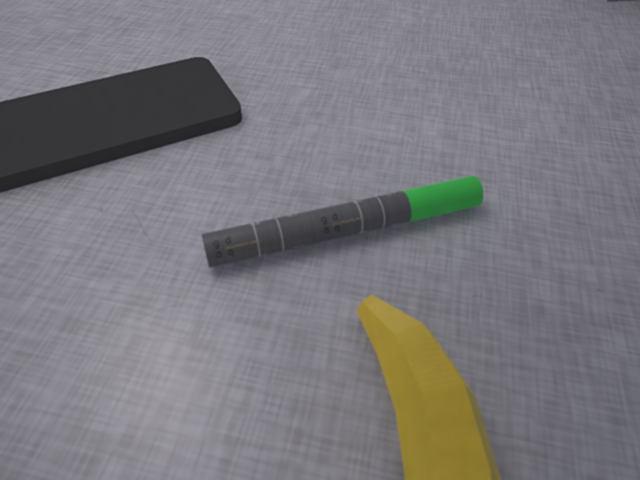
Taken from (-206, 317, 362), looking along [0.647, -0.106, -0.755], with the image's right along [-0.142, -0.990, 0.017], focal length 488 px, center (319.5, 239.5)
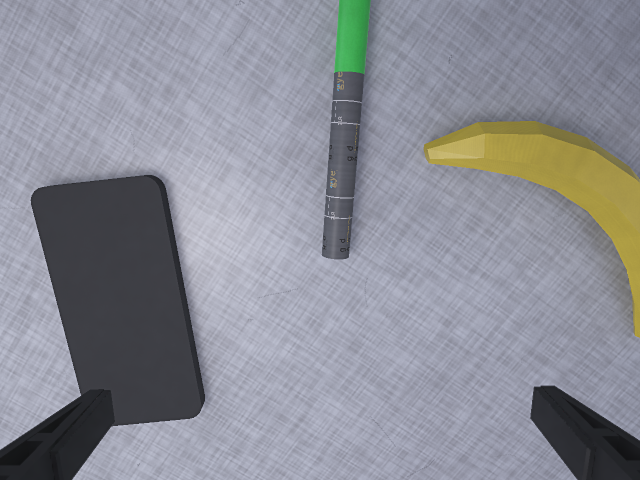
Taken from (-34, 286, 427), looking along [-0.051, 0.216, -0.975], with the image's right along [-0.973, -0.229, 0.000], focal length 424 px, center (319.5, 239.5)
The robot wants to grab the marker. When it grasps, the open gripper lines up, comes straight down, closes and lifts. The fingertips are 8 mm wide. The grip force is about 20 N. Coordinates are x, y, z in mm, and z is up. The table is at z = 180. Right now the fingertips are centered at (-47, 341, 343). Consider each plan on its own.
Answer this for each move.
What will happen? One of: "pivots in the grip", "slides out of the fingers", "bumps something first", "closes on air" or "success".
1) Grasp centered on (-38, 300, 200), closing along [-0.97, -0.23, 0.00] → closes on air
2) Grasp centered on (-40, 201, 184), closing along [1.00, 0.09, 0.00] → closes on air
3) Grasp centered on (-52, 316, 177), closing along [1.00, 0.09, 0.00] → bumps something first
